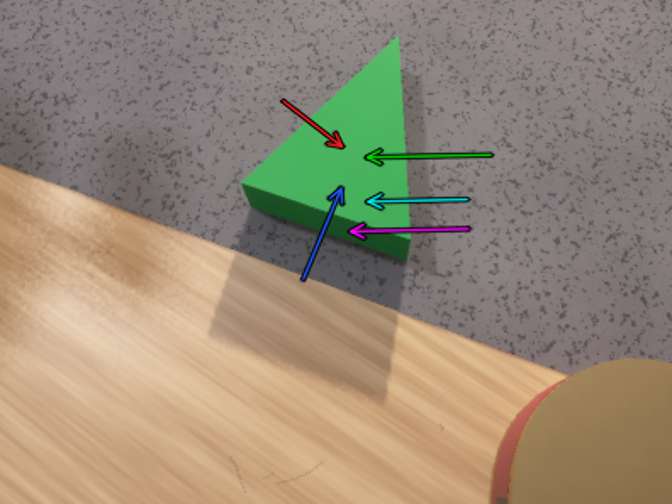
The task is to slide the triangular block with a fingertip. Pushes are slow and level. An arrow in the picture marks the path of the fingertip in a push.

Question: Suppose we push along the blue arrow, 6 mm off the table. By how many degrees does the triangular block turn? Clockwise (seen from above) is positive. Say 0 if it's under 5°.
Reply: 0
